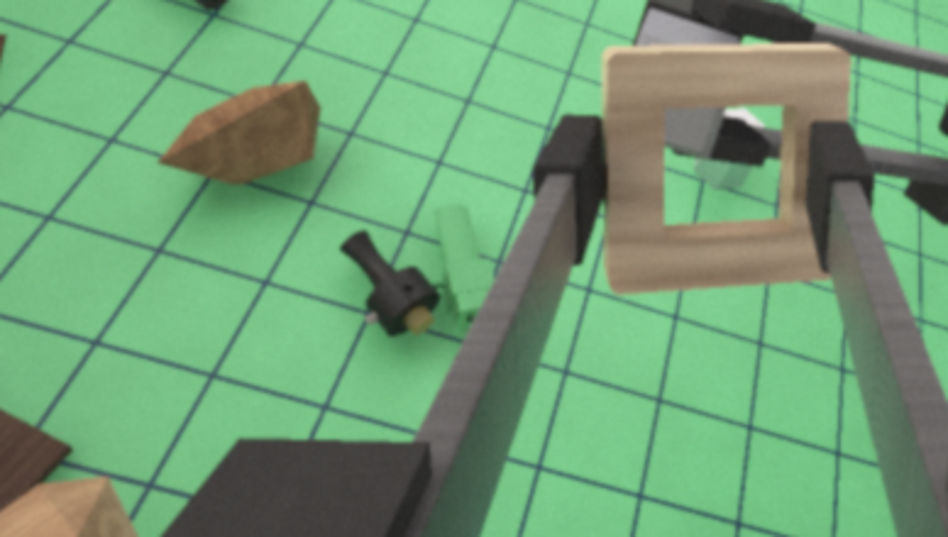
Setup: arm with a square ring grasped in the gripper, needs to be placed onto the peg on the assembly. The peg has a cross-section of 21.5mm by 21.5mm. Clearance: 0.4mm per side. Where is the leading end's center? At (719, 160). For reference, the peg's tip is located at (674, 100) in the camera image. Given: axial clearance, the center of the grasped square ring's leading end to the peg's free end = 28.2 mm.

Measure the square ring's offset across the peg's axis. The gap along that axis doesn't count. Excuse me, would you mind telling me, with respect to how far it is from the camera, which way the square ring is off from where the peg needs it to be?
Too far from the camera

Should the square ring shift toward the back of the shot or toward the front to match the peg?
Toward the front

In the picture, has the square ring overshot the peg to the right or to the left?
It has overshot to the right.

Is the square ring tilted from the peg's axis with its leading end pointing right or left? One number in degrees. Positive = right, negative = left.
-12.6

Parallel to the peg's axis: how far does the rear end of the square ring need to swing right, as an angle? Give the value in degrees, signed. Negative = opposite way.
-12.6

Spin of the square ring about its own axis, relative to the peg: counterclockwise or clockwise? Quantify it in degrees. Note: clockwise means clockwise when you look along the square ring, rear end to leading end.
17.2° counterclockwise

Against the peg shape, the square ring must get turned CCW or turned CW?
CW
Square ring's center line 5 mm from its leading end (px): (726, 168)
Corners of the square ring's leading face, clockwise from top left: (601, 46), (835, 43), (825, 263), (603, 278)
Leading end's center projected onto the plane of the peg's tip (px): (719, 115)
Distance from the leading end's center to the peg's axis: 0.010 m
